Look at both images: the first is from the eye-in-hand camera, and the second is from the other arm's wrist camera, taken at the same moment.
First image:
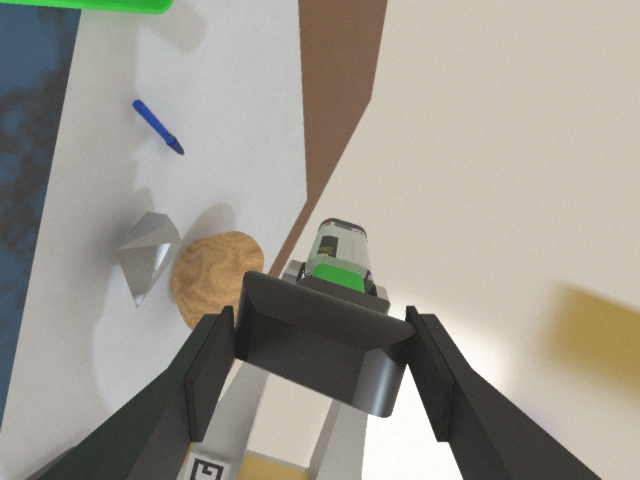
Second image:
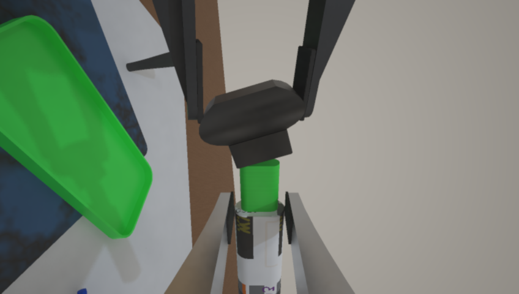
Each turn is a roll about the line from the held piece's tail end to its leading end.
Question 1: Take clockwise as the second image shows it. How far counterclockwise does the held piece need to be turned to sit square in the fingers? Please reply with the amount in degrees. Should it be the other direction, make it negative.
13
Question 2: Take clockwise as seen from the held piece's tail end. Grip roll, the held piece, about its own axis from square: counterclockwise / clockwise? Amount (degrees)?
13° clockwise
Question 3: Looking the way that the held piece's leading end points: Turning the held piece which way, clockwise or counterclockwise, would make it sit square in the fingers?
Counterclockwise
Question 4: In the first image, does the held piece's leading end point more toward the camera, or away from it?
Away
